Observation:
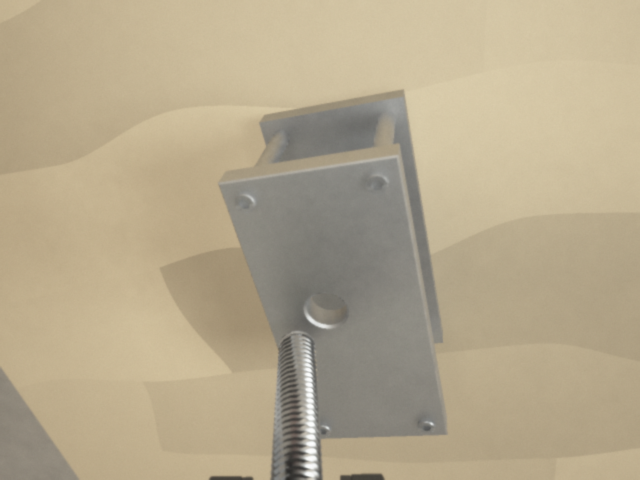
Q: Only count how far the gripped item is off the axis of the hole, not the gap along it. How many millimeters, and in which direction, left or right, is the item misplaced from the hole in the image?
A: 5.2 mm, left

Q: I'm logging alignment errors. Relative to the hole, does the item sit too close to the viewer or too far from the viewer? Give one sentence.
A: It sits too far from the viewer.

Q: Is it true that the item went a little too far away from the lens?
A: Yes

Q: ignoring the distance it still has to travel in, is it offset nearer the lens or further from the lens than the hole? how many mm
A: further from the lens, 10.5 mm

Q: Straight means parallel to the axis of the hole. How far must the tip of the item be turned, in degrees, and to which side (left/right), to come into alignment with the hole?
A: 8 degrees, right

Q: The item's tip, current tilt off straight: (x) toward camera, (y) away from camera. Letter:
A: y
